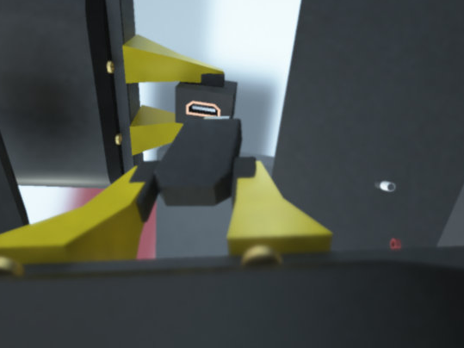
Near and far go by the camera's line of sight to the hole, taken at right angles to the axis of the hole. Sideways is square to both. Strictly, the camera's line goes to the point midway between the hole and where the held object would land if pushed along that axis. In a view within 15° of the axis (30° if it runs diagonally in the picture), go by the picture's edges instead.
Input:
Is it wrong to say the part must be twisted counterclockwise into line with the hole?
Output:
Yes

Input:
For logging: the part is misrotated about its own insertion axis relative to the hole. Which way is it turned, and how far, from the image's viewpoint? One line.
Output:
counterclockwise 9.8 degrees

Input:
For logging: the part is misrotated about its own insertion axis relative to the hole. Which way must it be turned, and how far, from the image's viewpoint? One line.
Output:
clockwise 9.8 degrees

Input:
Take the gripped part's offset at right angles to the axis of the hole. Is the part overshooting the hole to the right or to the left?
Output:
right

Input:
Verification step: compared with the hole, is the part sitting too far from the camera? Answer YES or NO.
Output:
NO

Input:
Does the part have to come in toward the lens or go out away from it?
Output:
out
